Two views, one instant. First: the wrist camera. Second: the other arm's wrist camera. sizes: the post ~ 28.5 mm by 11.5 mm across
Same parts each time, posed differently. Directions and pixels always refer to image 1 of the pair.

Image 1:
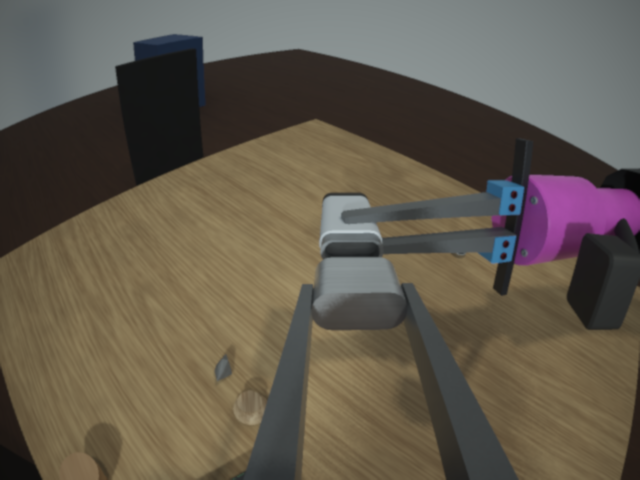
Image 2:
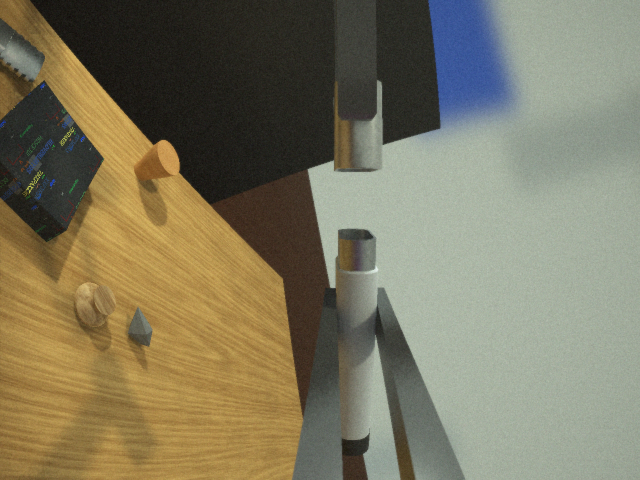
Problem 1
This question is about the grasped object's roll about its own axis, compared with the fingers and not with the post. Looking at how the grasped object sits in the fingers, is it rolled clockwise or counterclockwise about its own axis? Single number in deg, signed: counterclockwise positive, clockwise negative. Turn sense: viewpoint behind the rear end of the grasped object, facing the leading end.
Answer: 0
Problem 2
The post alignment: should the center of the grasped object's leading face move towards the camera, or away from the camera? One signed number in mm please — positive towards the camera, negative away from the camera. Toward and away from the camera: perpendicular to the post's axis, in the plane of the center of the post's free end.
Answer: 0
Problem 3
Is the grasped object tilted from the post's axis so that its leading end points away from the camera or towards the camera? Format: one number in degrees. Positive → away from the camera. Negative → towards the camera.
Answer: 0

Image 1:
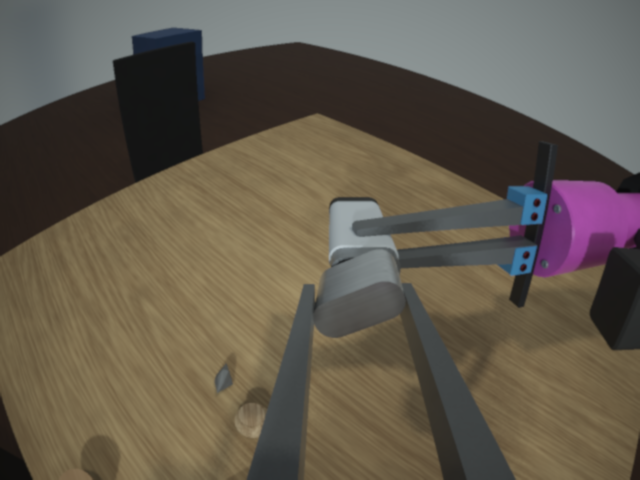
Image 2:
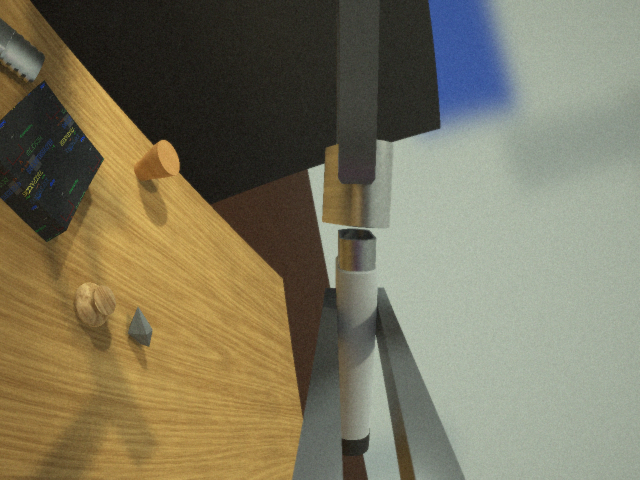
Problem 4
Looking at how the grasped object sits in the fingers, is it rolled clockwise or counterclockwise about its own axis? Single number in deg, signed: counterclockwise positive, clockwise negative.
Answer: 25
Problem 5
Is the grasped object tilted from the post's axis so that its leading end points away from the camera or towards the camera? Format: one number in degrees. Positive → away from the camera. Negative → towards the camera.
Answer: 3

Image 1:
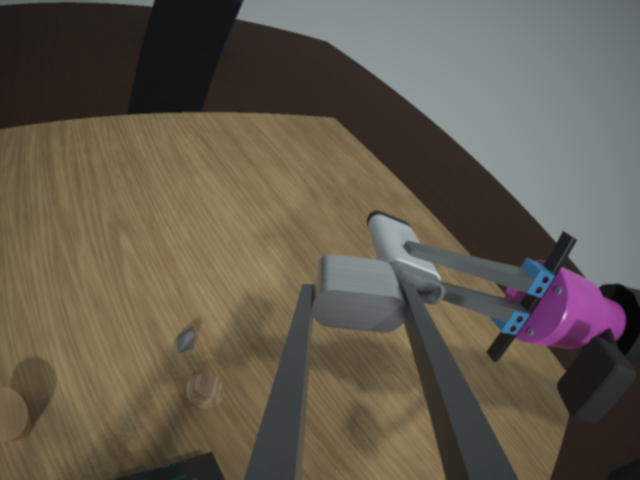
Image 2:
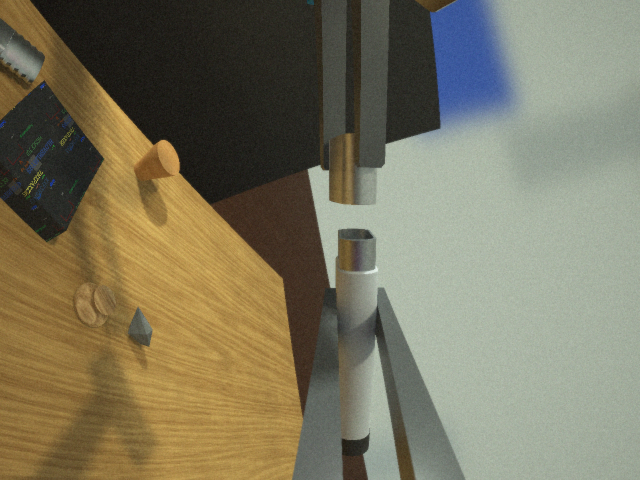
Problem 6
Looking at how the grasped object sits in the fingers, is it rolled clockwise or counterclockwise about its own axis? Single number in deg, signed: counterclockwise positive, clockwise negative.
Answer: -9
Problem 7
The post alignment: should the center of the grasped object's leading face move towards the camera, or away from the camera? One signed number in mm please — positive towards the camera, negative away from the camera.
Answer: -21
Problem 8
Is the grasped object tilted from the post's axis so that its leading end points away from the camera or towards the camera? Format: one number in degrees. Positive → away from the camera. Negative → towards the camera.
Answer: -1

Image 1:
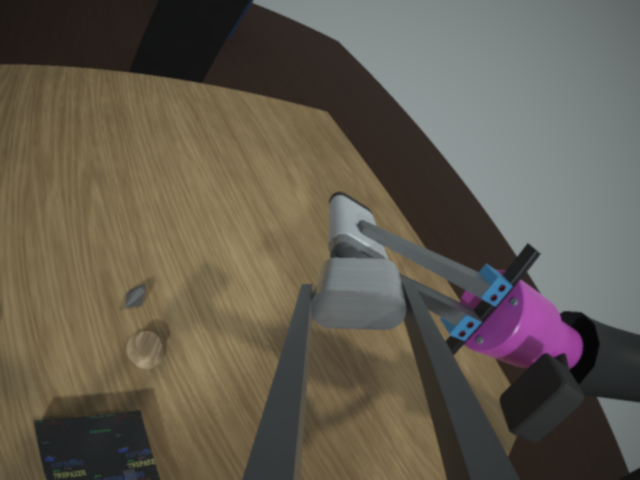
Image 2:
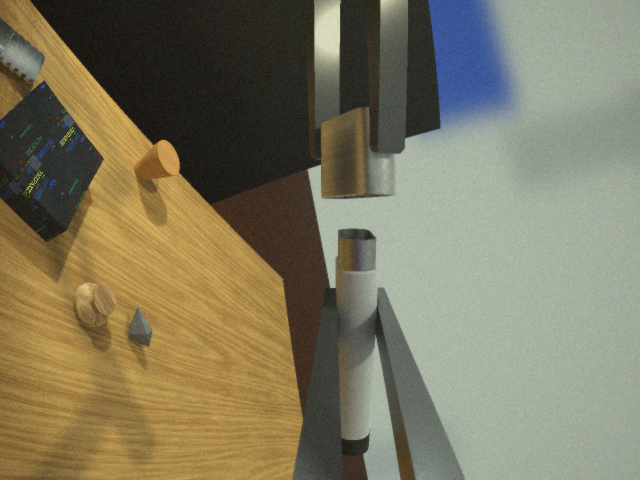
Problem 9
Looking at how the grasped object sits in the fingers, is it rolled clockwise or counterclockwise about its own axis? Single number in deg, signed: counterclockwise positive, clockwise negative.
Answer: 0
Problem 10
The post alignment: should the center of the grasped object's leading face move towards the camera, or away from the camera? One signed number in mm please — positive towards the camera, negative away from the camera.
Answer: -2
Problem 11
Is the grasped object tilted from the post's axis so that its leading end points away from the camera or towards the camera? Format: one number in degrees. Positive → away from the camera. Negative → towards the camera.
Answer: 3
